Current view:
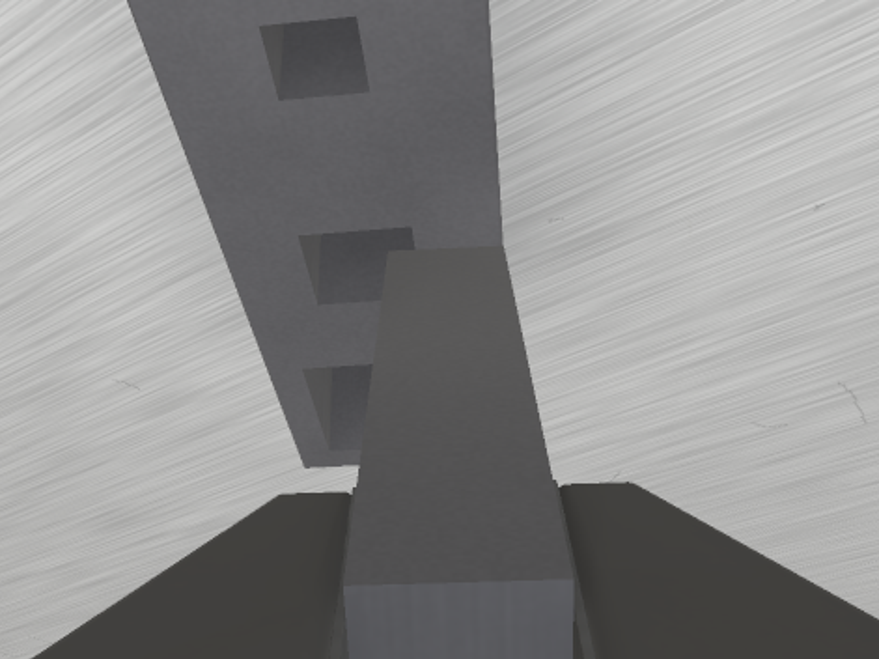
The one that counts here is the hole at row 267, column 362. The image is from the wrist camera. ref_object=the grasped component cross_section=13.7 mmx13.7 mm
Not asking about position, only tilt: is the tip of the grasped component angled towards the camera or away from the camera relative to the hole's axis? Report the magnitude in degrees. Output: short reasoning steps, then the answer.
If it were straight, the grasped component would be seen about 53° from end-on
It's seen about 18° from end-on
Its tail end leans 53 - 18 = 35° towards the camera, so its tip points away from the camera
Answer: away, 35°
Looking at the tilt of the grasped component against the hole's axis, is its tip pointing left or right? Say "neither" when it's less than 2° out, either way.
neither
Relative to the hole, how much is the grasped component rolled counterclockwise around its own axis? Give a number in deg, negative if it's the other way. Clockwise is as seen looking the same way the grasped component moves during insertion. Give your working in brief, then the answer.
Across its tip, its midline runs from (391, 306) to (504, 301)
Matched to the hole, that would run from (391, 309) to (504, 298)
So it's rolled about 3° clockwise
Answer: -3
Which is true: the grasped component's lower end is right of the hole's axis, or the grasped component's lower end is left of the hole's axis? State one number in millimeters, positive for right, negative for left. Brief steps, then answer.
Tip at (447, 303), hole at (362, 267)
Gap along the axis ≈ 19.1 mm
Pushed straight in, it lands at (444, 185)
Its miss has a component of 82.1 px right
Scale that way ≈ 7.38 px/mm
Offset = 82.1 / 7.38 = 11.1 mm
Answer: 11.1
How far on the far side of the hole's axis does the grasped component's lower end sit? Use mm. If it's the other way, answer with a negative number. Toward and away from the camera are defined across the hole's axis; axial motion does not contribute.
-16.6
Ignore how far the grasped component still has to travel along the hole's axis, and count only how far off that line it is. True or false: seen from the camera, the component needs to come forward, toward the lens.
False
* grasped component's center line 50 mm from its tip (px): (454, 490)
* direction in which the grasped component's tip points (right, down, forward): [0.04, -0.42, 0.91]
